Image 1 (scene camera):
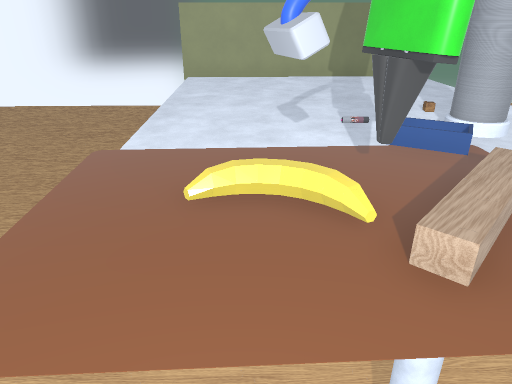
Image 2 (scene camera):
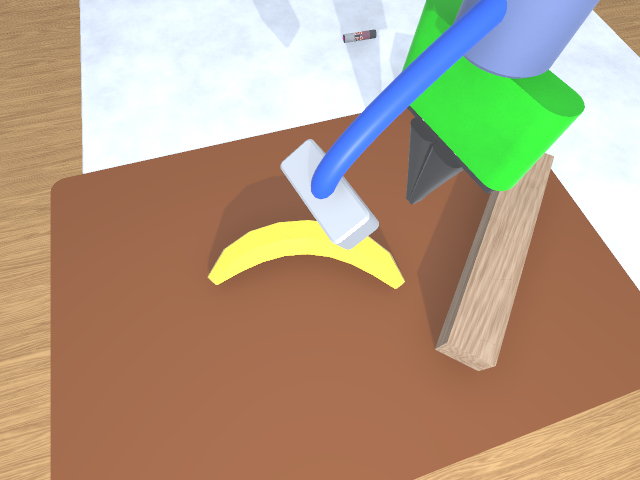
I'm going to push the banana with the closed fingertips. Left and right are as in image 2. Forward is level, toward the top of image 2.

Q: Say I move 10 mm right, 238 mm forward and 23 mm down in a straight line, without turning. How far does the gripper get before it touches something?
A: All the way
